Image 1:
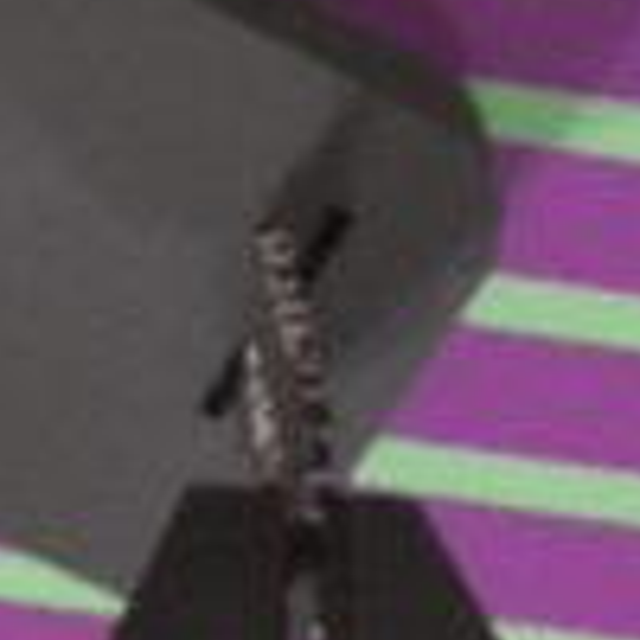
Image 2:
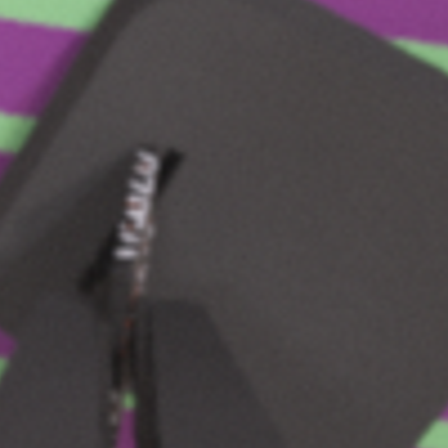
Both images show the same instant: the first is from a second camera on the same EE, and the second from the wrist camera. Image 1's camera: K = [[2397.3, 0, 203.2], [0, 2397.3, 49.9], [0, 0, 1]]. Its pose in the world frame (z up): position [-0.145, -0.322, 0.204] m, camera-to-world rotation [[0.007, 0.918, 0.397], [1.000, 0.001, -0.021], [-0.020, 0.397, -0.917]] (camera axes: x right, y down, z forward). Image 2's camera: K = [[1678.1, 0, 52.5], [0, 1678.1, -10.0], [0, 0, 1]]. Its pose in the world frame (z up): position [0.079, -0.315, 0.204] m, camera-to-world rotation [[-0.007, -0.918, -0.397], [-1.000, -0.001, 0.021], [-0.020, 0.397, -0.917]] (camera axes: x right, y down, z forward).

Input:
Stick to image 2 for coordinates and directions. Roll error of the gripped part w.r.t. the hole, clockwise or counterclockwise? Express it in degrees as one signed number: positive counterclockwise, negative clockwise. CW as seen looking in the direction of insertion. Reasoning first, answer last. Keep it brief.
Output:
Across its leading end, its midline runs from (134, 226) to (150, 228)
Matched to the hole, that would run from (135, 223) to (149, 231)
So it's rolled about 26° counterclockwise
Final answer: 26
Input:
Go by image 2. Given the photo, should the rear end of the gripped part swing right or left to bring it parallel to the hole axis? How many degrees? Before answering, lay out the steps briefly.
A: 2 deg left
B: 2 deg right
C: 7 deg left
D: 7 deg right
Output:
Leading end at (142, 227)
30 mm back along its center line: (116, 355)
If it were straight, that would be at (150, 367)
The difference has a component of 33.6 px left
At about 8.85 px/mm, that's 33.6 / 8.85 = 3.8 mm
Its rear end leans asin(3.8 / 30) = 7° that way, so its leading end points right
Final answer: D
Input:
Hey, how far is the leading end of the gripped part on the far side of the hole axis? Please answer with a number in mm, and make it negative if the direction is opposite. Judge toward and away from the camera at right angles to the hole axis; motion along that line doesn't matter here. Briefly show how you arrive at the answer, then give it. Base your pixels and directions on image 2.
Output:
Image 2: leading end at (142, 227), hole at (129, 223)
Image 1: leading end at (256, 332), hole at (274, 316)
Let g be the gap along the axis, d the offset away from image 2's camera, and s the offset to the right in image 2
s ≈ 1.7 mm
In image 2 it looks 0.5 mm out along the axis: 0.52 g + 0.85 d - 0.01 s = 0.5
In image 1 it looks 1.4 mm out along the axis: 0.5 g - 0.87 d + 0.03 s = 1.4
Solving: g = 1.8 mm, d = -0.5 mm
Final answer: -0.5
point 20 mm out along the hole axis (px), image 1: (276, 437)
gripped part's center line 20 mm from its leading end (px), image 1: (288, 464)
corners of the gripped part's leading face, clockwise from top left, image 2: (142, 143), (158, 145), (143, 308), (127, 306)
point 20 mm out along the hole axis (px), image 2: (133, 311)
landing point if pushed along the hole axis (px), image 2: (142, 220)
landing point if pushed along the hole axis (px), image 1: (256, 322)
